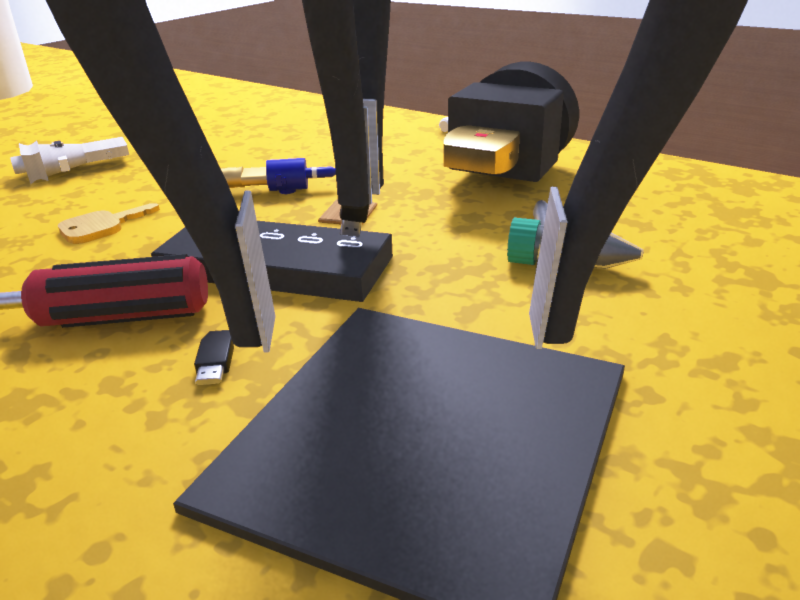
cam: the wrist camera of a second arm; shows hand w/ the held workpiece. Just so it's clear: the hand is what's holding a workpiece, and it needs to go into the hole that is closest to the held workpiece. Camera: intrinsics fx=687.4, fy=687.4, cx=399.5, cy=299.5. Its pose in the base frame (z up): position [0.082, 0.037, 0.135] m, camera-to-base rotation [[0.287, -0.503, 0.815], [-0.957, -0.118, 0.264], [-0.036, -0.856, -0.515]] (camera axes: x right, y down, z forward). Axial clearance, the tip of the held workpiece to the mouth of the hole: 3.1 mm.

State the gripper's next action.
Tilt the workpiece's top 14° to the left and 4° toward the viewer, pivoting on its tip. Twist it 26° clockwise, as seen from its top. Shift the workpiece 1.5 mm toward the viewer. Then guide it straight in.
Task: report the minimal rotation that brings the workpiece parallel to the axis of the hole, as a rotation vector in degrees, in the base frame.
[-12, -9, 0]
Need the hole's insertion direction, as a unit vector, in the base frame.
[0.00, 0.00, -1.00]
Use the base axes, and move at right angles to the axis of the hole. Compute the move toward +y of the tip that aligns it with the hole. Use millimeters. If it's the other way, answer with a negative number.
-0.4
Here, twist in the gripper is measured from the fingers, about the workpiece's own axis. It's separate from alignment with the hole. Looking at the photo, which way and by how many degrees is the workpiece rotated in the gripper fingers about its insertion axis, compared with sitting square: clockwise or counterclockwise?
counterclockwise, 25°
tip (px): (349,235)
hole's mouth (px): (349,243)
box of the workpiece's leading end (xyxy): [339, 233, 359, 237]
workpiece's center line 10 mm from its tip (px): (353,212)
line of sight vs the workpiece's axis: 69°
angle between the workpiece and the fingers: 14°
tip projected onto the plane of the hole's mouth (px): (350,242)
